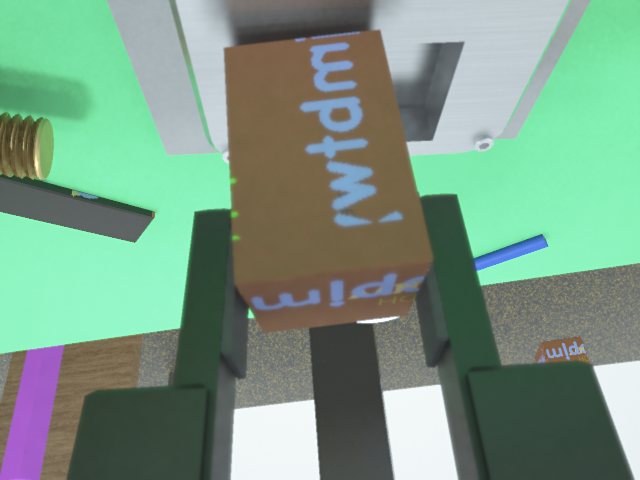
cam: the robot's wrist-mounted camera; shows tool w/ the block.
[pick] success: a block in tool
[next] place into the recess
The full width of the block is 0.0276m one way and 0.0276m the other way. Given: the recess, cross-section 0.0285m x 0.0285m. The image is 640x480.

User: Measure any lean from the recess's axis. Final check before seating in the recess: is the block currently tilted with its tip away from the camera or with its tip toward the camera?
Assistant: It is tilted with its tip 5° toward the camera.

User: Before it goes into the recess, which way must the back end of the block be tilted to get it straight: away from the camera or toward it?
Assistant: The back end must be tilted 5° toward the camera.

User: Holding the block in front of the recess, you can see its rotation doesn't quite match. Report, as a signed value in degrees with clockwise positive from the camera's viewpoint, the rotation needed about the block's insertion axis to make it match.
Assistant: +4 degrees

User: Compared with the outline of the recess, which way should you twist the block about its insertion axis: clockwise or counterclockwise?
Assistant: Twist it clockwise.

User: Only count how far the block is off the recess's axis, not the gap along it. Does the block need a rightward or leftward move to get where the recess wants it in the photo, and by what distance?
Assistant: Rightward, 15.3 mm

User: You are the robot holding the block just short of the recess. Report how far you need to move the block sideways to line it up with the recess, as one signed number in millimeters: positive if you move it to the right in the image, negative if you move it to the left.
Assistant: +15.3 mm

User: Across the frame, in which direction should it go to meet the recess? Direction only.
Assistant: right

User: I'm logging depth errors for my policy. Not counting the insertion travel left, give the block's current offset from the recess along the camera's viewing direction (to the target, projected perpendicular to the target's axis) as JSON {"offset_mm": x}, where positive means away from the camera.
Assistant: {"offset_mm": -8.7}
